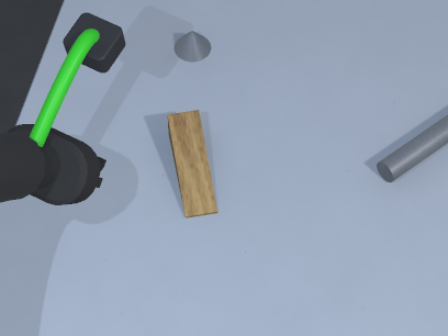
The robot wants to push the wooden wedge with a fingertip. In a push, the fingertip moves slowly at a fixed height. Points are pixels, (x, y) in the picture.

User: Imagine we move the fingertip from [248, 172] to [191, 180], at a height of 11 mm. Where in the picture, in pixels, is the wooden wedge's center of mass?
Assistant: [189, 154]

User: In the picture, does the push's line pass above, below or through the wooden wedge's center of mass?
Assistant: Below it

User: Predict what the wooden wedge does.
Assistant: It slides, and turns clockwise by about 30° (seen from above).
